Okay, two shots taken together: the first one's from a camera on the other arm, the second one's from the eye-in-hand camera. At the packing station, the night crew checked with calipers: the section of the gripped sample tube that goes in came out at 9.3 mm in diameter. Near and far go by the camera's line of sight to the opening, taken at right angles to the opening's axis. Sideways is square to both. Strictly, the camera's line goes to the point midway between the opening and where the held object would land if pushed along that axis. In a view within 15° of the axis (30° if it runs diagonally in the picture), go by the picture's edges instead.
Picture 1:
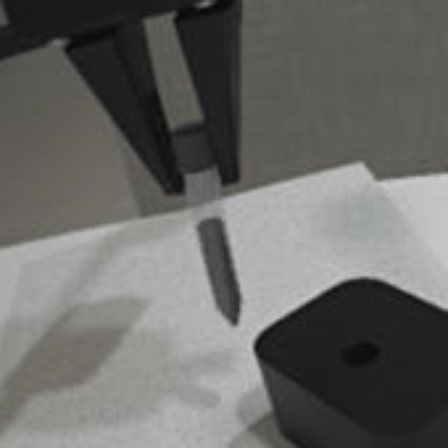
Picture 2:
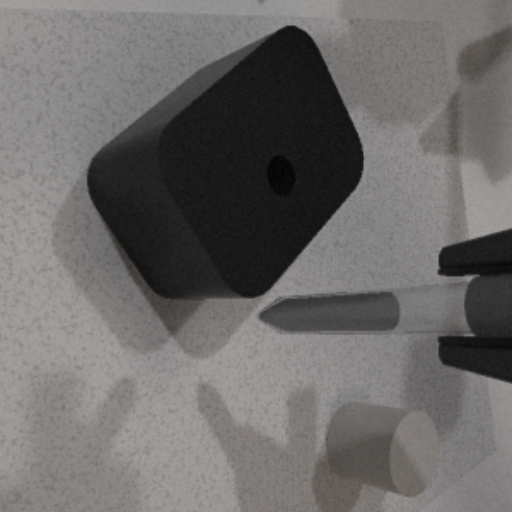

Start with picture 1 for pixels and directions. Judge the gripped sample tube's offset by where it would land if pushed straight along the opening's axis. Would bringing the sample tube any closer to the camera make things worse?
No

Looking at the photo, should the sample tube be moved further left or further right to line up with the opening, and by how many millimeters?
Further right, 34.6 mm

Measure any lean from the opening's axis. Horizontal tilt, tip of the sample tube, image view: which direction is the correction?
Right
